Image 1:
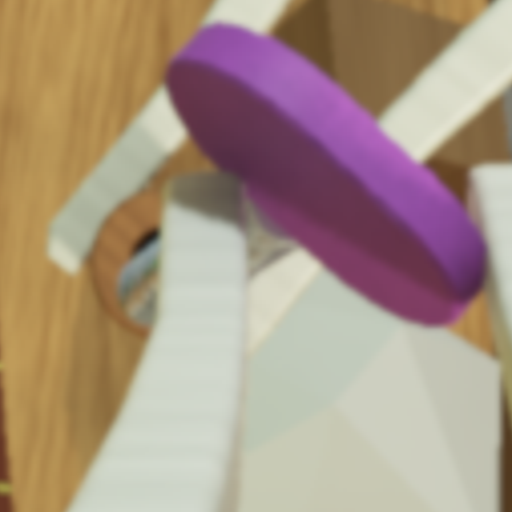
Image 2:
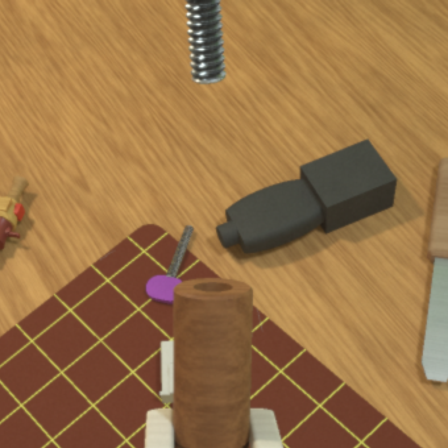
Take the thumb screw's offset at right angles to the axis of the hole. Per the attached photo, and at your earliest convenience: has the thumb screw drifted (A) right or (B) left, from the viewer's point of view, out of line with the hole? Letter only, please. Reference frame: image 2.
B

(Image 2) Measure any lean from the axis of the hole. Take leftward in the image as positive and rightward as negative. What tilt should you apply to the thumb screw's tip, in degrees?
5°

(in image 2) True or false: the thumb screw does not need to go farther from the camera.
True

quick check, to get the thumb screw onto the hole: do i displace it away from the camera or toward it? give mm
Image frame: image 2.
toward the camera, 1.0 mm

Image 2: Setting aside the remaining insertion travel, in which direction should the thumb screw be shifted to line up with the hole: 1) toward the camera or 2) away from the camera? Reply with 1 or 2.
1

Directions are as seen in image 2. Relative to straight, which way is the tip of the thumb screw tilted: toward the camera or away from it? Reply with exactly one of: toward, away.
away

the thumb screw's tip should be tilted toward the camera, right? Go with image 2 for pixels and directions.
yes
